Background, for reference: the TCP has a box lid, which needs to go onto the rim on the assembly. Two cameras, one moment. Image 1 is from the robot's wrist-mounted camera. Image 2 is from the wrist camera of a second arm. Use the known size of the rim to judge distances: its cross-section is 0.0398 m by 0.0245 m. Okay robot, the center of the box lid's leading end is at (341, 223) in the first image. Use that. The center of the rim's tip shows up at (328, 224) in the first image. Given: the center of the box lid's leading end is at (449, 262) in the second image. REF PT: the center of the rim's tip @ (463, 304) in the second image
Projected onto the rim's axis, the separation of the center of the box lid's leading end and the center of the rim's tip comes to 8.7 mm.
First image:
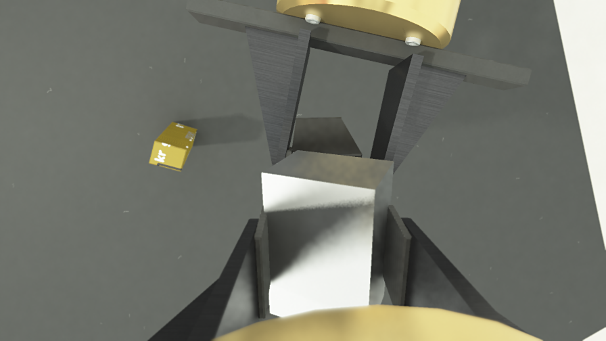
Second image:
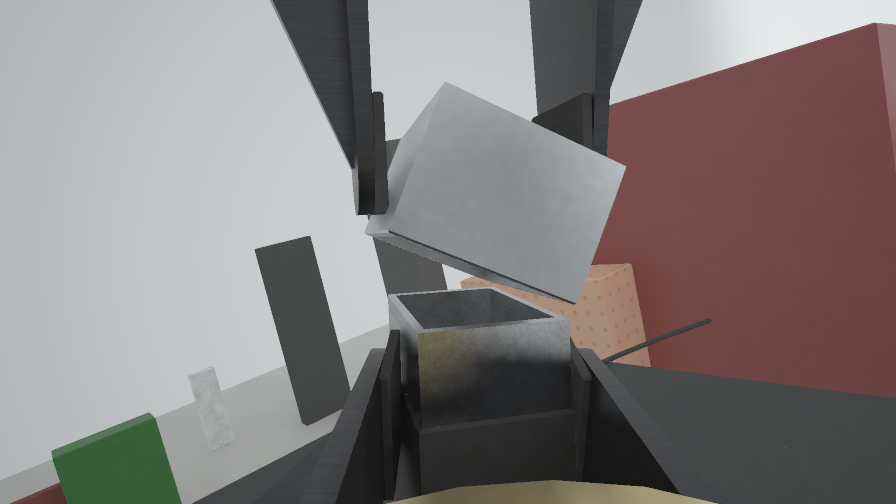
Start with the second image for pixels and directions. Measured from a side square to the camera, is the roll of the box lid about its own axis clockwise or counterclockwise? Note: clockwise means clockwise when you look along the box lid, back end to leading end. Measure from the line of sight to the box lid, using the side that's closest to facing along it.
counterclockwise
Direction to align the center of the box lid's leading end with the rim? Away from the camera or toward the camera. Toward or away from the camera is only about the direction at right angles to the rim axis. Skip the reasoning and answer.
away
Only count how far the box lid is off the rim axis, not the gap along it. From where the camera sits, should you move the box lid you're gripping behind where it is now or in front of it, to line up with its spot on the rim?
Behind
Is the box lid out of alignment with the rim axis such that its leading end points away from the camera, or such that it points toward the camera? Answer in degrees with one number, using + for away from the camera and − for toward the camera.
-8
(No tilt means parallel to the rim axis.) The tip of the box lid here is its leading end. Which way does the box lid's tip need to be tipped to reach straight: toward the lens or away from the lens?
Away from the lens, by 8°.
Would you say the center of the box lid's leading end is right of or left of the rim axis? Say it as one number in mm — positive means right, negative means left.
-2
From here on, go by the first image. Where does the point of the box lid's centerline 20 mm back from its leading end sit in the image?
(317, 257)
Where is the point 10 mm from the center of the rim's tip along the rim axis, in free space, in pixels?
(330, 239)
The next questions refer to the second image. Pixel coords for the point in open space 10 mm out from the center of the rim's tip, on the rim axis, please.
(461, 252)
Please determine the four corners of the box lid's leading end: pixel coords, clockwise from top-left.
(363, 233), (387, 231), (576, 305), (485, 280)
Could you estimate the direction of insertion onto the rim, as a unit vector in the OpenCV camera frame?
[0.04, 1.00, 0.08]
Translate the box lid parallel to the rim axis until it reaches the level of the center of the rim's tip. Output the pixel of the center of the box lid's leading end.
(451, 310)
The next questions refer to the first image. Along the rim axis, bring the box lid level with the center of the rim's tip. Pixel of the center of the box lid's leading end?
(339, 211)
